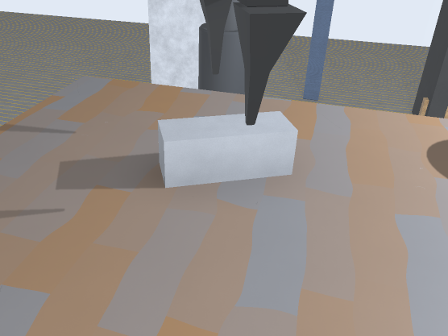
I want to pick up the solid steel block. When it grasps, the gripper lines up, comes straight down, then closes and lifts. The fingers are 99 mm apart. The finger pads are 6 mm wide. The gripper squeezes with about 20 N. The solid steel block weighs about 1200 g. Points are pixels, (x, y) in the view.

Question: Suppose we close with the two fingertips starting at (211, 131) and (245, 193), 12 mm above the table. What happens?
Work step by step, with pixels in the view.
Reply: Way in: clear.
The fingers overlap it by 27 mm from their tips.
Width at the pads: 36 mm
Once gripped, the pads press on it head-on.
Weight: about 1200 g
Center of mass: (225, 147), 1 mm horizontally from the middle of where it's gripped
The pads can hold that.
Answer: It's held firmly, and lifts cleanly.
